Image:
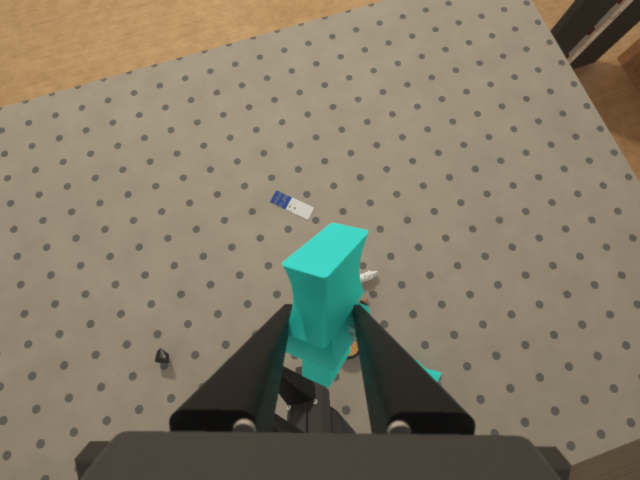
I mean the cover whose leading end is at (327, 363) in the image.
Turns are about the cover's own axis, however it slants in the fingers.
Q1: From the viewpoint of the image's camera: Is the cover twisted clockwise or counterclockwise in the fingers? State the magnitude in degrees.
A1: Clockwise, 28 degrees

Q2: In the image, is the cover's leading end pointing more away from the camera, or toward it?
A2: Away
